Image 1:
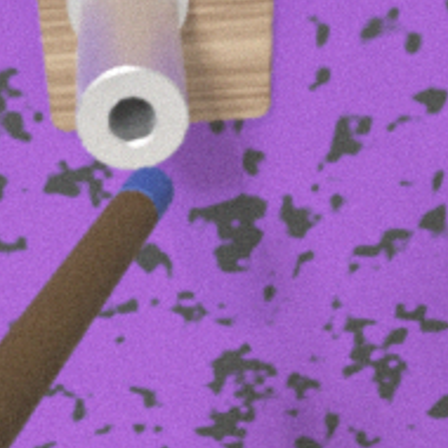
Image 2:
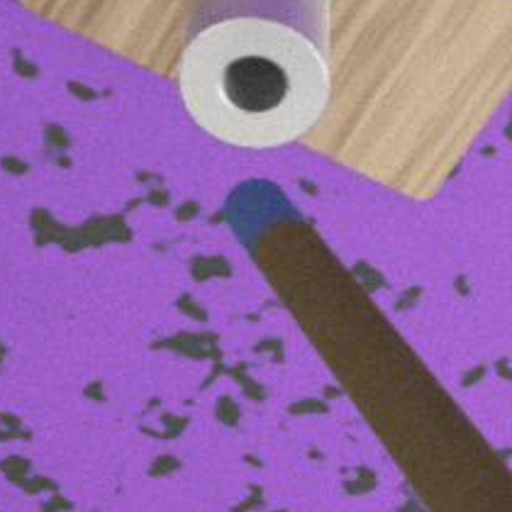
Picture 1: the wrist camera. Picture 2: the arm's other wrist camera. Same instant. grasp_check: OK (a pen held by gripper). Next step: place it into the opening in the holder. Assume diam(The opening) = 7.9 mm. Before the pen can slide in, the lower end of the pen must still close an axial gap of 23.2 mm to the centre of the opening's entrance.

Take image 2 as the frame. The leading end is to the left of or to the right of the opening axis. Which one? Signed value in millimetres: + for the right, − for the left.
1
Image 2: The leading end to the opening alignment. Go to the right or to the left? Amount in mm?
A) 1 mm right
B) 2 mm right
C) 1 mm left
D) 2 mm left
C
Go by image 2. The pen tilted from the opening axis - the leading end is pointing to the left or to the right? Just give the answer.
left
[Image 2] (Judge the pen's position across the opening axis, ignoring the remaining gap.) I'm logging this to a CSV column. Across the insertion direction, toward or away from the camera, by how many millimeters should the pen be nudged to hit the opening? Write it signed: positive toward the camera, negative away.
3
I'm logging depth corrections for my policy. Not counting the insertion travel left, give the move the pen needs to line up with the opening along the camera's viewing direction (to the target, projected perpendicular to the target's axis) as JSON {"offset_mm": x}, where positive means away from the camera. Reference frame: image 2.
{"offset_mm": -3}
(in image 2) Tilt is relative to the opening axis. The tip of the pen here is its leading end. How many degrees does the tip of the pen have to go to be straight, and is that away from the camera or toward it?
7°, toward the camera
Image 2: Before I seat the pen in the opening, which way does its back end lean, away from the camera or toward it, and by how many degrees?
Toward the camera, by 7 degrees.
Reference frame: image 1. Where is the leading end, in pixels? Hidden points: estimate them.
(151, 188)
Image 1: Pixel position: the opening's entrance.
(132, 121)
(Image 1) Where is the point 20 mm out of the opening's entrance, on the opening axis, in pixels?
(135, 189)
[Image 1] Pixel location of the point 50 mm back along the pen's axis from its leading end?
(53, 325)
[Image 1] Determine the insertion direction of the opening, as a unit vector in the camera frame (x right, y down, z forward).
[0.00, -0.72, 0.70]
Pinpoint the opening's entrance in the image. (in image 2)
(254, 86)
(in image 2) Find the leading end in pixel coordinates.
(252, 203)
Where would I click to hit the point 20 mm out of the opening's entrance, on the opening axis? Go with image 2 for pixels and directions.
(247, 165)
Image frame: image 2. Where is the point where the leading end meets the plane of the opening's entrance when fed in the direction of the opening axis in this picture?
(259, 108)
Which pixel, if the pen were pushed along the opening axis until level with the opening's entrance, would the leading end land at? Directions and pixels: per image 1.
(146, 108)
